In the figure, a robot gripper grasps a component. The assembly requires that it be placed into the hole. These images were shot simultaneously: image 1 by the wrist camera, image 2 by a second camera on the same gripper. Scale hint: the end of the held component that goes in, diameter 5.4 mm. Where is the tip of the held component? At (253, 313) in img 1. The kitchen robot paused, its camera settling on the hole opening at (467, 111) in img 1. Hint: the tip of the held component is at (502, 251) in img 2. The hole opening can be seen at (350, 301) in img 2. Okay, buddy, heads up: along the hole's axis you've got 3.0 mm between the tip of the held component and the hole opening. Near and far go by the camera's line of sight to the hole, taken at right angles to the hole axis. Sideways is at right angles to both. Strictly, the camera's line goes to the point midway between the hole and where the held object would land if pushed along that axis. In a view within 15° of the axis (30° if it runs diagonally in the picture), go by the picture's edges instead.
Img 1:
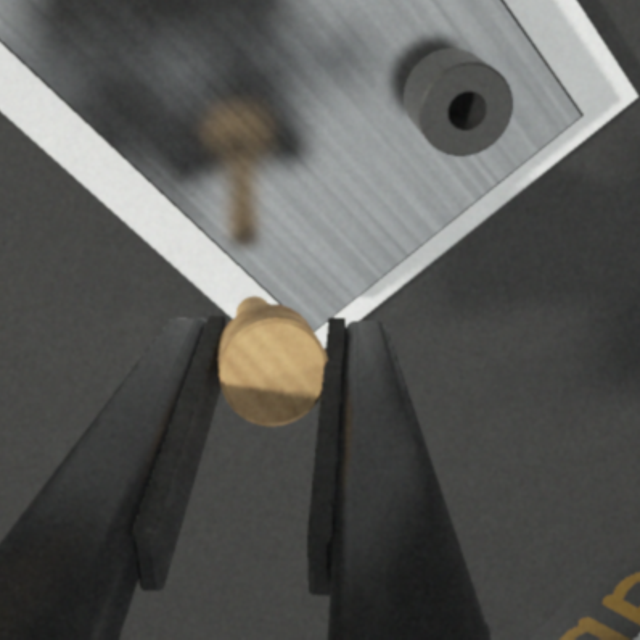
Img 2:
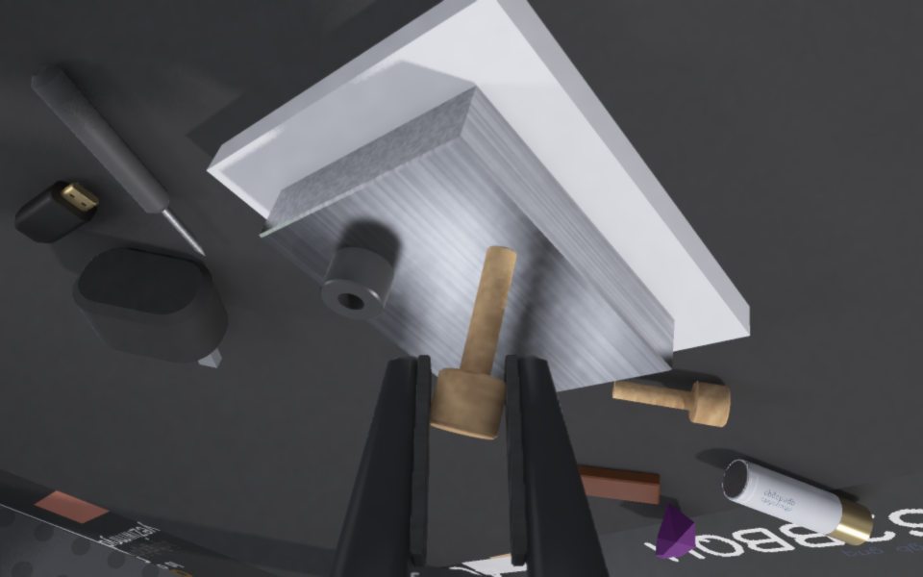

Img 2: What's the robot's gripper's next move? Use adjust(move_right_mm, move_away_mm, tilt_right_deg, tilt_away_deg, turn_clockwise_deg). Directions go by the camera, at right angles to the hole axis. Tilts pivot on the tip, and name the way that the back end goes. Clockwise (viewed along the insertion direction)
adjust(-25.4, 36.2, -3, -20, 0)

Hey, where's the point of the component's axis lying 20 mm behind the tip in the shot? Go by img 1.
(265, 345)

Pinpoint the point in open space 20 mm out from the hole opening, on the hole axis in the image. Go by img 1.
(519, 158)

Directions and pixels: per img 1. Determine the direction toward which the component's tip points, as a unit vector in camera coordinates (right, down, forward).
[-0.19, -0.02, 0.98]

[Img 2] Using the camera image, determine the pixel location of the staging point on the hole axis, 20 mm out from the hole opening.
(321, 379)

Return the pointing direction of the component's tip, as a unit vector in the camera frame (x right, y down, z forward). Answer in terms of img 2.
[0.22, -0.94, 0.26]

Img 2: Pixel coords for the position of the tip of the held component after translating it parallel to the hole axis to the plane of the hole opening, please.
(505, 238)

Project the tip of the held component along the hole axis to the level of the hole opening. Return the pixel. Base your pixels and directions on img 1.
(252, 303)
